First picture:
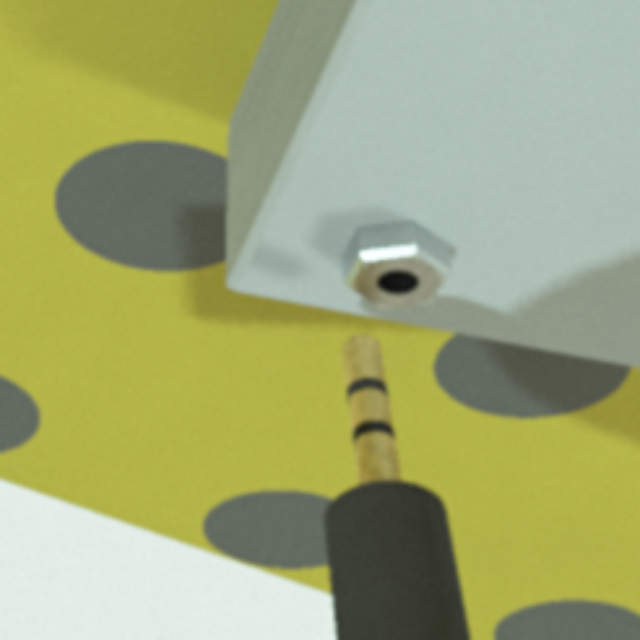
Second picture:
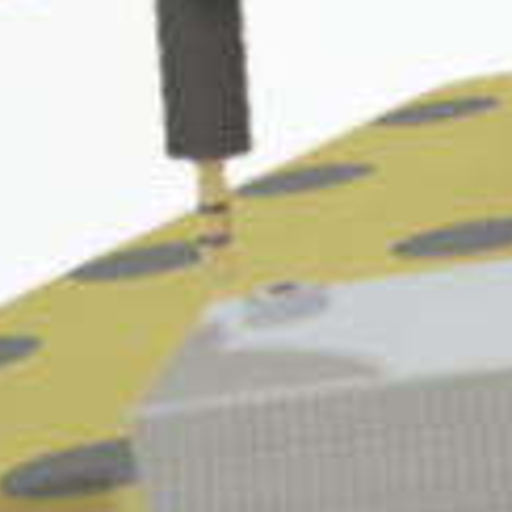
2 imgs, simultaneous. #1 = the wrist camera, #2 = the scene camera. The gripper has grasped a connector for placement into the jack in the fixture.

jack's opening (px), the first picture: x=397, y=281
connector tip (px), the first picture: x=360, y=342
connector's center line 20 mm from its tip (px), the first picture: x=398, y=608
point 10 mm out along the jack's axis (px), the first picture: x=412, y=405
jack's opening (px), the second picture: x=283, y=288
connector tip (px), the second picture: x=218, y=279
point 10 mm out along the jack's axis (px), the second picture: x=267, y=198
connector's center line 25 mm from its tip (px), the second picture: x=202, y=52
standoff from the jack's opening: 1.7 mm
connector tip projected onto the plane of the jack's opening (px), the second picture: x=221, y=294
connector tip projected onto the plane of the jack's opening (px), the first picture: x=358, y=323
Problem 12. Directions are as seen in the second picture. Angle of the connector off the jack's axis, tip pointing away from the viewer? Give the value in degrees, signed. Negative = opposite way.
2
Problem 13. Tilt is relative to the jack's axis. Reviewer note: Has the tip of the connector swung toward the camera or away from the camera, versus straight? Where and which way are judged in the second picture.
The tip has swung 2° away from the camera.
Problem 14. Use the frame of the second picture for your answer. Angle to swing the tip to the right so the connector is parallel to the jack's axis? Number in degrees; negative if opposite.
6
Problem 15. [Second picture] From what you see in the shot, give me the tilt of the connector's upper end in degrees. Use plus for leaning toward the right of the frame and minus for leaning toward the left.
6°
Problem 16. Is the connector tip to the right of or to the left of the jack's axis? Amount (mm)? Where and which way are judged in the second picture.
left, 6.8 mm
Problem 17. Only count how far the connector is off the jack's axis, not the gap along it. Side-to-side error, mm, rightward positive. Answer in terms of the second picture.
-6.8 mm
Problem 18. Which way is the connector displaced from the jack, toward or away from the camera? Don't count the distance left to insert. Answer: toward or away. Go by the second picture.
away
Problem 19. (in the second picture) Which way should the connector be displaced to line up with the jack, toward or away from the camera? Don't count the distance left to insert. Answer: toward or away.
toward
